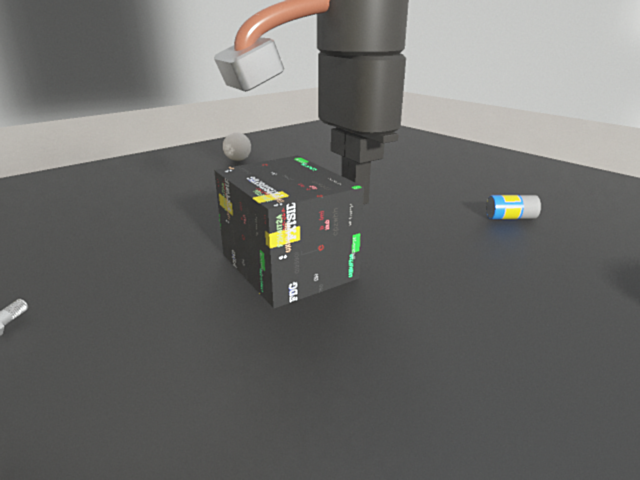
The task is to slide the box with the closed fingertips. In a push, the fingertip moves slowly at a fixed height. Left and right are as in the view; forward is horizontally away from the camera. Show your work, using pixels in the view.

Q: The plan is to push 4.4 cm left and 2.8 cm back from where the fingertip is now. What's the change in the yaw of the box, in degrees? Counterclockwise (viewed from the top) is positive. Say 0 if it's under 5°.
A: Center of mass: [286, 224]
Path: [354, 201] to [307, 213]
The line of the push goes through the center of mass.
That leaves almost no lever to turn it.
Answer: 0
